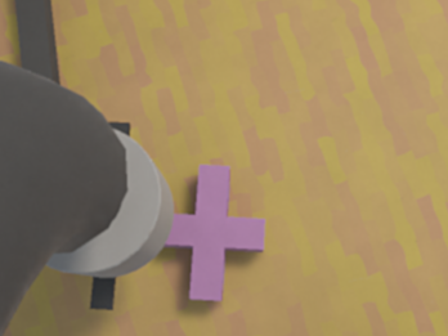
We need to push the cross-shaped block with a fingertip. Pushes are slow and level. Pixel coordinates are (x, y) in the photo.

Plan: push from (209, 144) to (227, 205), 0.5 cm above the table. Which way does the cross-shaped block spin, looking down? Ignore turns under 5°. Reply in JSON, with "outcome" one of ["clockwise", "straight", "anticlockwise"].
{"outcome": "clockwise"}

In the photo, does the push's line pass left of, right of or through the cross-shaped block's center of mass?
Right of it

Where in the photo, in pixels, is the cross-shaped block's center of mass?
(211, 233)

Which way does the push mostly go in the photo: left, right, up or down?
down
